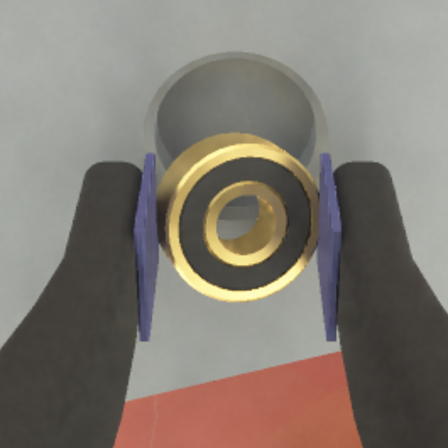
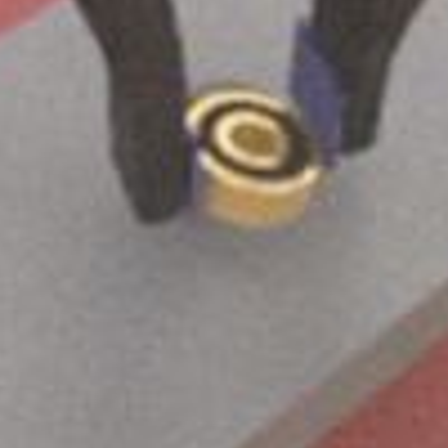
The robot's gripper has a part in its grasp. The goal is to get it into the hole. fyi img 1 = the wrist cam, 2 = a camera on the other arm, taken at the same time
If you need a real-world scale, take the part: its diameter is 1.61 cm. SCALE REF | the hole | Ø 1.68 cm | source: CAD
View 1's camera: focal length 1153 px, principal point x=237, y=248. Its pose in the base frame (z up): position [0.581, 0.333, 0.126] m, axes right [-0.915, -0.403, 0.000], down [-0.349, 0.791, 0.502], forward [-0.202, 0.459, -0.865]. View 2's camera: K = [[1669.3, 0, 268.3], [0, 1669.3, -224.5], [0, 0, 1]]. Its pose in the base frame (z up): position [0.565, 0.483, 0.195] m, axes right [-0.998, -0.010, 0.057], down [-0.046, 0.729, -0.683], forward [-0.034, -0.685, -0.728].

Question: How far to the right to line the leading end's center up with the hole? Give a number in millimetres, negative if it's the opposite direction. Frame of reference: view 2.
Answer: -2.3
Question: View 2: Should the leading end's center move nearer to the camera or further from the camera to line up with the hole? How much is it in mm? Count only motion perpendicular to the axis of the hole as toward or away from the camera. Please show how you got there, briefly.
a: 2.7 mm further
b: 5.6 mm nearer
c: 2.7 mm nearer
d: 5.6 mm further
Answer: View 2: leading end at x=242, y=175, hole at x=225, y=148
View 1: leading end at x=230, y=210, hole at x=235, y=139
Let g be the gap along the axis, d the offset away from view 2's camera, and s the offset to the right in view 2
s ≈ 2.3 mm
In view 2 it looks -2.8 mm out along the axis: 0.51 g + 0.86 d - 0.01 s = -2.8
In view 1 it looks 7.2 mm out along the axis: 0.42 g - 0.82 d + 0.4 s = 7.2
Solving: g = 4.0 mm, d = -5.6 mm
Final answer: d
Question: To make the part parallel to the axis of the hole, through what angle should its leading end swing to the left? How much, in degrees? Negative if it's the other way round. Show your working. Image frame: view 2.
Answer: Leading end at x=242, y=175
10 mm back along its center line: x=261, y=109
If it were straight, that would be at x=246, y=129
The difference has a component of 14.2 px to the right
At about 8.93 px/mm, that's 14.2 / 8.93 = 1.6 mm
Its rear end leans asin(1.6 / 10) = 9° that way, so its leading end points to the left
Final answer: -9
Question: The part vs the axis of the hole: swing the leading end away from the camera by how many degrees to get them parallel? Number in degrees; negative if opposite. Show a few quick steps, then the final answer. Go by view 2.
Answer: If it were straight, the part would be seen about 30° from end-on
It's seen about 49° from end-on
Its rear end leans 49 - 30 = 19° further from the camera, so its leading end points nearer to the camera
Final answer: 19
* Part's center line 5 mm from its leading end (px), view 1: x=244, y=223
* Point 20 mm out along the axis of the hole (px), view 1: x=234, y=235
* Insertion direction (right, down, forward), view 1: [0.00, -0.50, 0.86]
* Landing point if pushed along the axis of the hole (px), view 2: x=240, y=192
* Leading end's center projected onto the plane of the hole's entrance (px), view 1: x=230, y=192
